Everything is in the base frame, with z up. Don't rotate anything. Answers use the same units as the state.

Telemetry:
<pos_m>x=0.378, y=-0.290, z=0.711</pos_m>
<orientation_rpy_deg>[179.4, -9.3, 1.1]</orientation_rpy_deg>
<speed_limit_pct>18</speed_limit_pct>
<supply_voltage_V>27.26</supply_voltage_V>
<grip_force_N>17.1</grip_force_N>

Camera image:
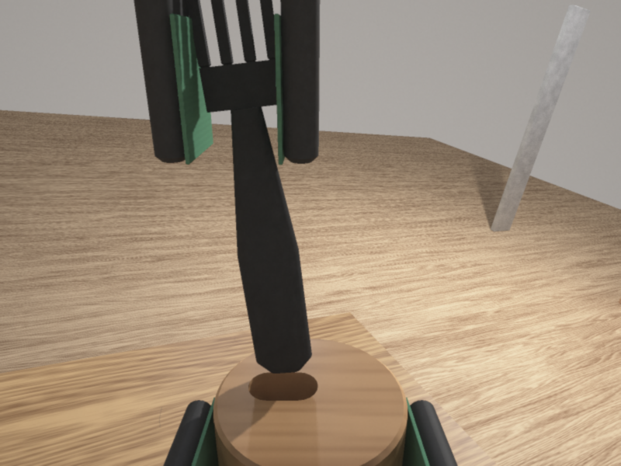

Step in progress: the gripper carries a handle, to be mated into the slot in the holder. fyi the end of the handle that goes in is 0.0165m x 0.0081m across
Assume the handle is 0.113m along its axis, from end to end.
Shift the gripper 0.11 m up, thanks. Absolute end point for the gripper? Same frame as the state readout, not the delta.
x=0.378, y=-0.290, z=0.821
